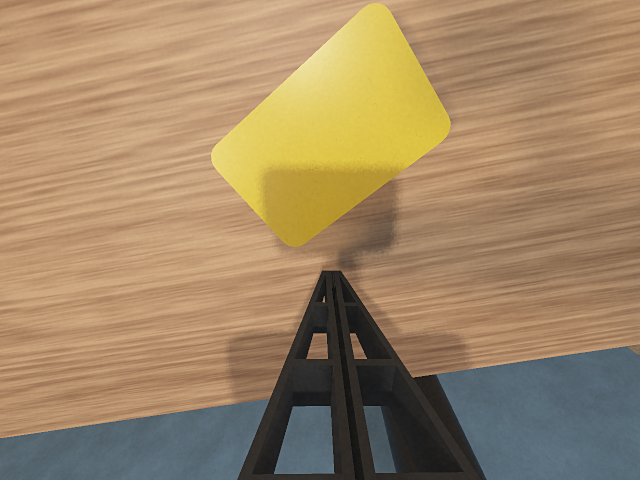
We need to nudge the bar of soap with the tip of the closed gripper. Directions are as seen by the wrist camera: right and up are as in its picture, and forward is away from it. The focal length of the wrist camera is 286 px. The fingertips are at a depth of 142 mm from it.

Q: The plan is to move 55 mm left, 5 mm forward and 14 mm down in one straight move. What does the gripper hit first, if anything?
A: Nothing

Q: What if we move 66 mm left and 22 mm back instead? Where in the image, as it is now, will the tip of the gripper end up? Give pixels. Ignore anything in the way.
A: [176, 287]

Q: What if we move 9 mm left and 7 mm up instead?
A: [312, 265]
